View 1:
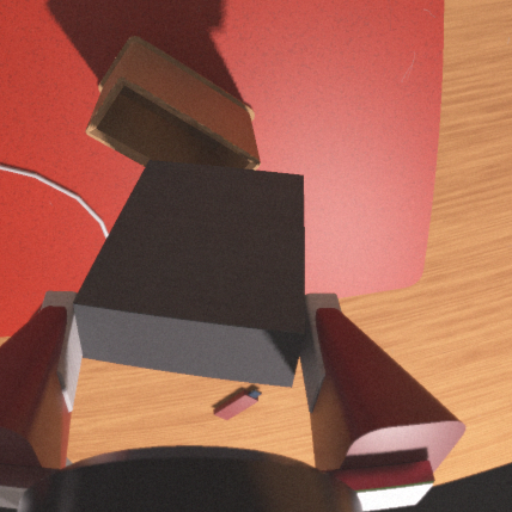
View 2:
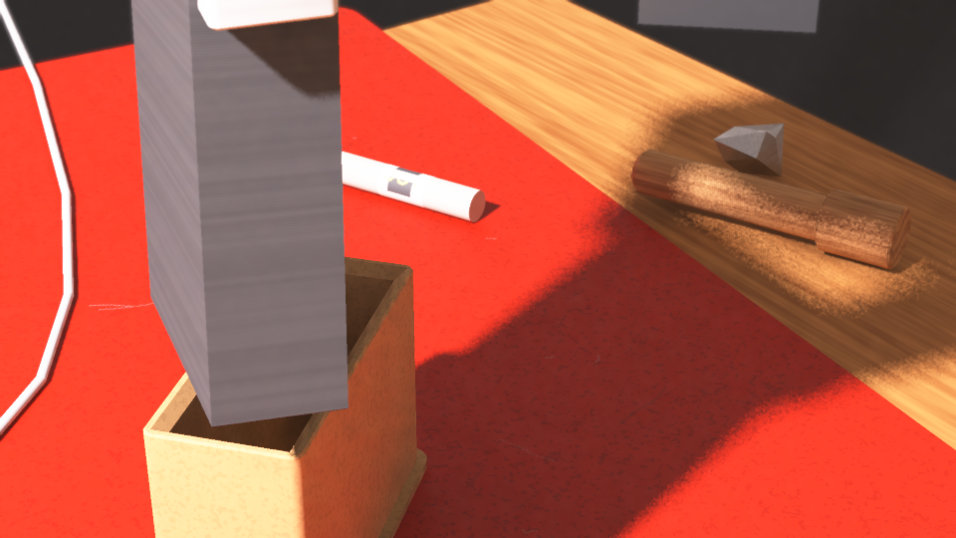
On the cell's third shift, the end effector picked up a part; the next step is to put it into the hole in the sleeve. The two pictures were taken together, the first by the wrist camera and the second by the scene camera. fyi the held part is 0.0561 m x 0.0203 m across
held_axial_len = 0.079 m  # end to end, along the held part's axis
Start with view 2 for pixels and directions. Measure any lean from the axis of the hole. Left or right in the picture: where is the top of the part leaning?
Right

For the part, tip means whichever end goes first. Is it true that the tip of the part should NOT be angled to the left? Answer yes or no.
yes

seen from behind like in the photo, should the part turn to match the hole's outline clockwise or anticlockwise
clockwise

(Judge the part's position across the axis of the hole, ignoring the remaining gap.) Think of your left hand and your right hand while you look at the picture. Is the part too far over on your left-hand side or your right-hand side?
It's too far over on the left-hand side.

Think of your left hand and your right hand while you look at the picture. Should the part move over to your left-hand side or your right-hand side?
It should move over to the right-hand side.

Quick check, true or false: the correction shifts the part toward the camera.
False

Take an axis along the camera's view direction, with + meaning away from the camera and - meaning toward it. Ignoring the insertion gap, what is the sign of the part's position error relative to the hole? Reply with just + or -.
-

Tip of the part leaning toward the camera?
Yes

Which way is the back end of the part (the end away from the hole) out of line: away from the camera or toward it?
Away from the camera

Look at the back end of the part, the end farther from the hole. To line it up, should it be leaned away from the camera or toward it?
Toward it
